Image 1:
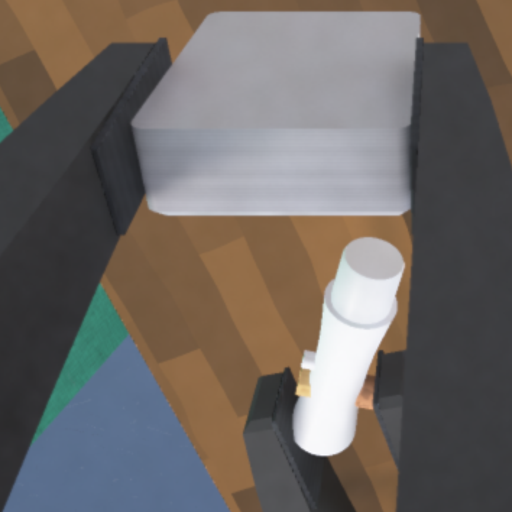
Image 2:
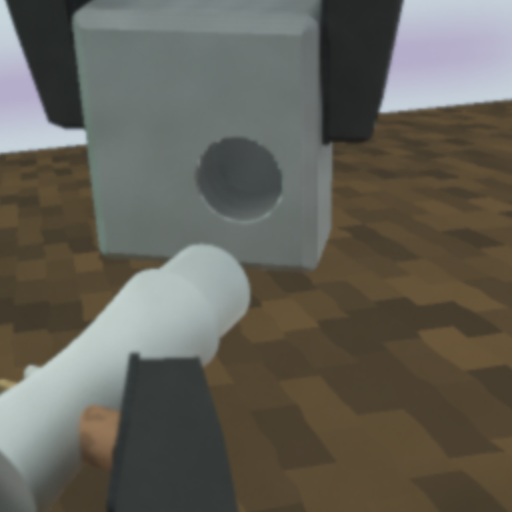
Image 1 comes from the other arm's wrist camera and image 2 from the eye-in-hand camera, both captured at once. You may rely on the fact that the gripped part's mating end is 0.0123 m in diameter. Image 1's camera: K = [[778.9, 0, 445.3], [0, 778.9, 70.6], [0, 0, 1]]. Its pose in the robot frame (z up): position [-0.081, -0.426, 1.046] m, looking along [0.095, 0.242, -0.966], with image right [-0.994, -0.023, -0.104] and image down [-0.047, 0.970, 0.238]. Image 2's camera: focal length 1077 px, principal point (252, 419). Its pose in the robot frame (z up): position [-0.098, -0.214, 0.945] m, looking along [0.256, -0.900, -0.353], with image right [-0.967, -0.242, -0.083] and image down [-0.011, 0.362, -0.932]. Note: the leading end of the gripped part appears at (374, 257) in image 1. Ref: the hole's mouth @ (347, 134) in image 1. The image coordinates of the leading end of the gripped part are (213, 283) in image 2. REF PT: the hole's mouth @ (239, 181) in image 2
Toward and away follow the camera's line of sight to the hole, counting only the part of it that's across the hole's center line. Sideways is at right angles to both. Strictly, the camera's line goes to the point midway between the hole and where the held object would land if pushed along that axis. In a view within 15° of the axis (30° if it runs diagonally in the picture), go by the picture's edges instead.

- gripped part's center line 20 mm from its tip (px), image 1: (351, 330)
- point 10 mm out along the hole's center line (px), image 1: (350, 182)
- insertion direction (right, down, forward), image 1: [0.00, -0.90, -0.45]
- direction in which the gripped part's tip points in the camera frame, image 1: [0.27, -0.85, -0.45]
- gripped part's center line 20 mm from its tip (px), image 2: (133, 352)
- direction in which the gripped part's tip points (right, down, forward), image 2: [0.47, -0.52, 0.71]
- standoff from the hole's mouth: 30 mm
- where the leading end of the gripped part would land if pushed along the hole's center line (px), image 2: (258, 199)
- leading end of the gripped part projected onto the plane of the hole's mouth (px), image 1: (367, 125)

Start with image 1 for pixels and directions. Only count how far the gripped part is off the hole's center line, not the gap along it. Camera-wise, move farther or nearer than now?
Nearer

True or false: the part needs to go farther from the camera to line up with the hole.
False

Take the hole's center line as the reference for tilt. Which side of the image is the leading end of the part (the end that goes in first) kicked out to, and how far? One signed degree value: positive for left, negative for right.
-15°

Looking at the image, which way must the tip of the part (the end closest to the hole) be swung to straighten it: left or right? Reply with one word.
left

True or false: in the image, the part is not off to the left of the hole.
True

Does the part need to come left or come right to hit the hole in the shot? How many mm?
Left, 3 mm

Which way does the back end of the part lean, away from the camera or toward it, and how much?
Away from the camera, 3 degrees.
